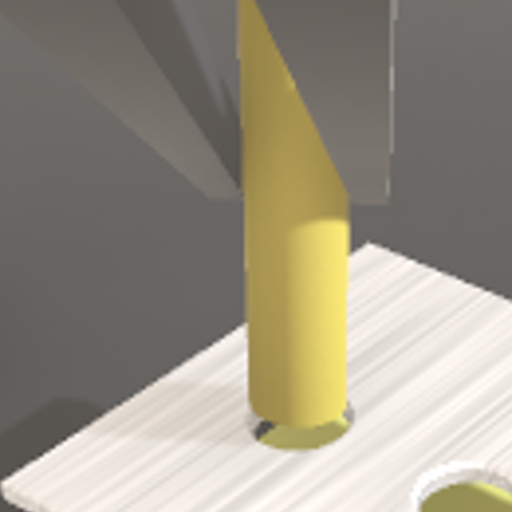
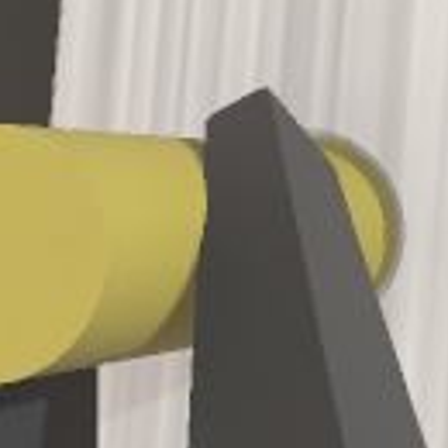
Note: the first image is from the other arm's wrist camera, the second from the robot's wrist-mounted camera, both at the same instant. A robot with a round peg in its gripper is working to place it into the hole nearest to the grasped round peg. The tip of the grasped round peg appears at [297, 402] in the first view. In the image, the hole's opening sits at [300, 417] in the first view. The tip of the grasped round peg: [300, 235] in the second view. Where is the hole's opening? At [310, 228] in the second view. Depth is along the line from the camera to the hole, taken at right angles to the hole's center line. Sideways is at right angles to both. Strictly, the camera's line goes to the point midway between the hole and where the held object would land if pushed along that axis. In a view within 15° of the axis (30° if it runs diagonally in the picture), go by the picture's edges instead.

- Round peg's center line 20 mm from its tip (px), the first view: [296, 245]
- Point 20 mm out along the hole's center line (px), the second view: [209, 281]
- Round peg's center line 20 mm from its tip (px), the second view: [205, 240]
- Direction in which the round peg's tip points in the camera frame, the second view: [0.24, 0.23, 0.94]
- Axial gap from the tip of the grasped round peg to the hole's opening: 2.3 mm
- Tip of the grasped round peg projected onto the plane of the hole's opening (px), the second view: [311, 230]
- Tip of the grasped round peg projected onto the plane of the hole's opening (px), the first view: [299, 418]
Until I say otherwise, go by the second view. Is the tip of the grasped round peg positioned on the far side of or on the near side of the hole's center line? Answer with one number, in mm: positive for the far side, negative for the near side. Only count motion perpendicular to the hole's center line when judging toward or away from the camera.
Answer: 0.0
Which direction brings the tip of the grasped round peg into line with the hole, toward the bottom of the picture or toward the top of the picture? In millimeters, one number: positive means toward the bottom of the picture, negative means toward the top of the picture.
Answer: -0.1
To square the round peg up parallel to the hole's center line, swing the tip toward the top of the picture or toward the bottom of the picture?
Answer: Up
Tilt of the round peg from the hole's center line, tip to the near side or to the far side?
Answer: Far side
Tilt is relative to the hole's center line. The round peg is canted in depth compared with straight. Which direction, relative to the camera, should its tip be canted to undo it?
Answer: Toward the camera
